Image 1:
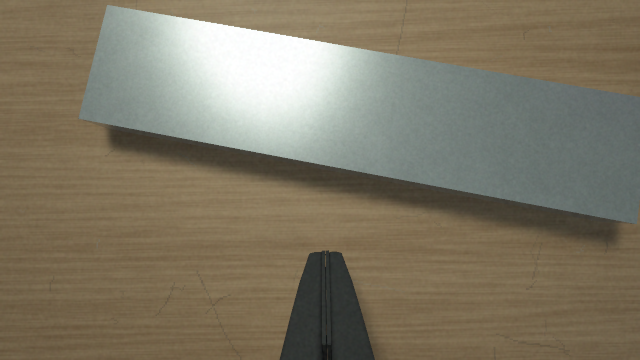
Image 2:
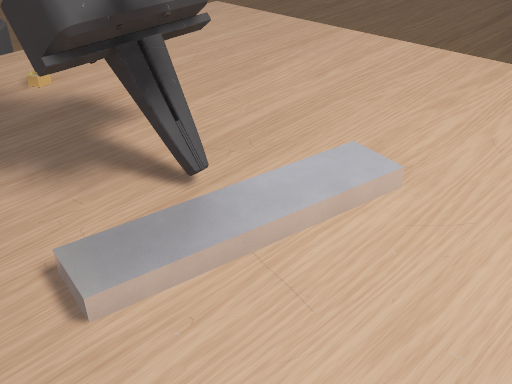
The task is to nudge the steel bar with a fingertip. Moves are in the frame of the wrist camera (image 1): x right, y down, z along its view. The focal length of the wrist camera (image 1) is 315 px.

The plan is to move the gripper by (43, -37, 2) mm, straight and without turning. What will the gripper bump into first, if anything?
The steel bar

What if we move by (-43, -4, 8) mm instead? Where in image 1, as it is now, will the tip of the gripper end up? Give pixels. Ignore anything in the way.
(213, 243)
